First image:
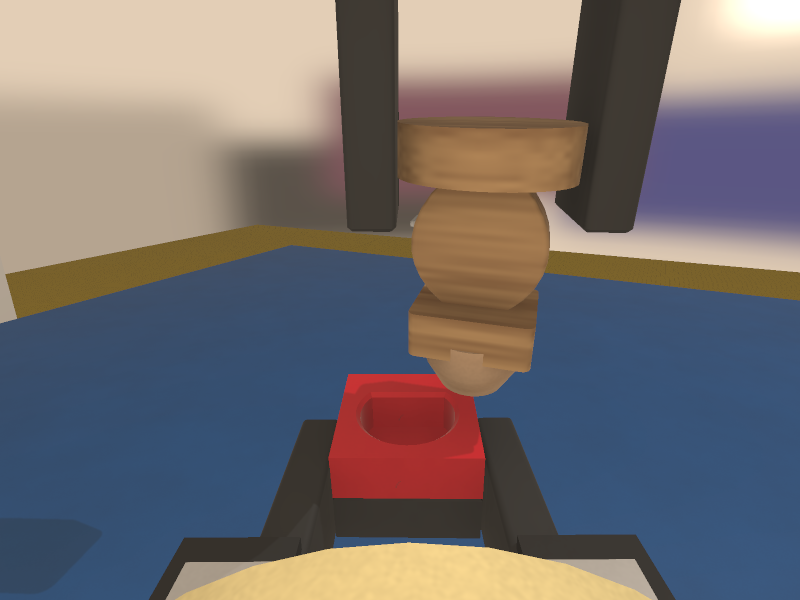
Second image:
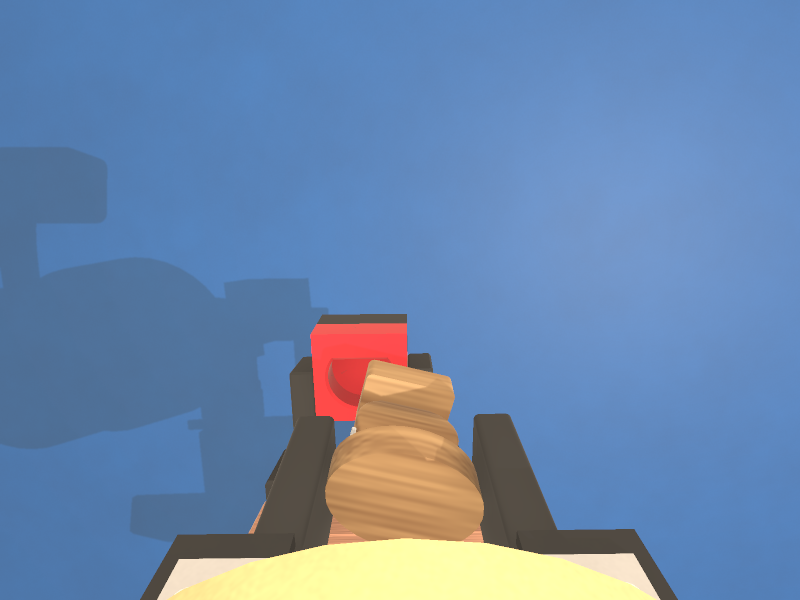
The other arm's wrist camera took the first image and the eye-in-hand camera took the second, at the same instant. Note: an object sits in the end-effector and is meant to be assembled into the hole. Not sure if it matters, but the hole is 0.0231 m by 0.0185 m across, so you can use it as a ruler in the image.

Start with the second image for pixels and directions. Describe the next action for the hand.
Roll the object 15 deg counterclockwise, as seen from its back end. Move the object 14.8 mm left and 4.4 mm away from the camera. Then slide it straight in.
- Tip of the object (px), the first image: (470, 377)
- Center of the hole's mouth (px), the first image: (407, 410)
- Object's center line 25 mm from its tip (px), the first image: (477, 281)
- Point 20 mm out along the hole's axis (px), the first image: (406, 337)
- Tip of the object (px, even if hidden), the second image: (403, 381)
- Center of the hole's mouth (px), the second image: (360, 378)
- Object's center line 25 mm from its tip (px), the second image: (403, 422)
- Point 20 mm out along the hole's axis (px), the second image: (354, 405)
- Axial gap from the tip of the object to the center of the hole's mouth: 7.8 mm
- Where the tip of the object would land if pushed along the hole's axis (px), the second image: (403, 372)
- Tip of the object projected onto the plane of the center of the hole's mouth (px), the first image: (469, 405)

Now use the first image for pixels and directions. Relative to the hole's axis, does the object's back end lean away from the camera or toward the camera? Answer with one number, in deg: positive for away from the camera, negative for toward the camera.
-2

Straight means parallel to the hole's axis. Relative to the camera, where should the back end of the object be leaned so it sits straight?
Away from the camera

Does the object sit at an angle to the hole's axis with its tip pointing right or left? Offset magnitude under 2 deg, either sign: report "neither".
neither
